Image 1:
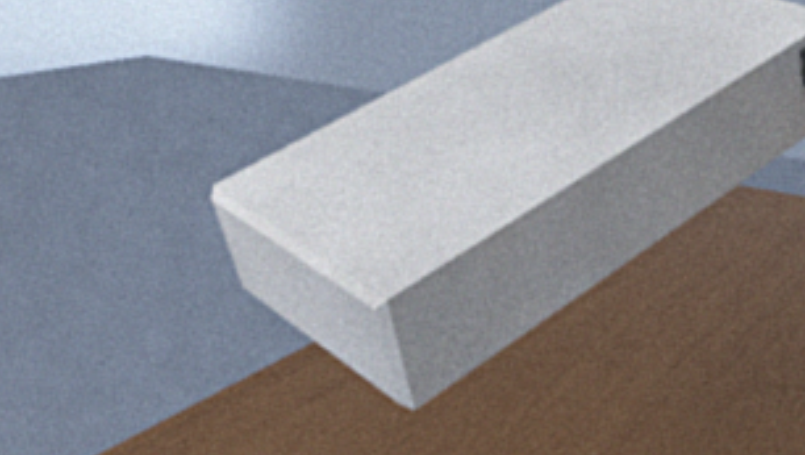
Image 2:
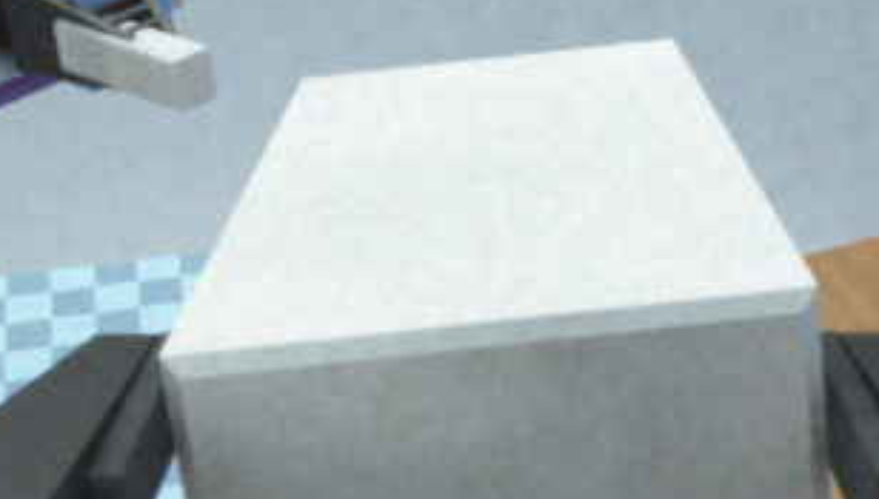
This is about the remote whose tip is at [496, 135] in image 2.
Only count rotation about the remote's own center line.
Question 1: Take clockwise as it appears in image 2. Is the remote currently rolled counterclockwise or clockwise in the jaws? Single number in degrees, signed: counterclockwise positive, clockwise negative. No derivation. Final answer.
6.4
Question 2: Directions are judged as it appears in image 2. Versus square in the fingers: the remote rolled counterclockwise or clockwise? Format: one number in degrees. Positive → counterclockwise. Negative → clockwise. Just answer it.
6.4
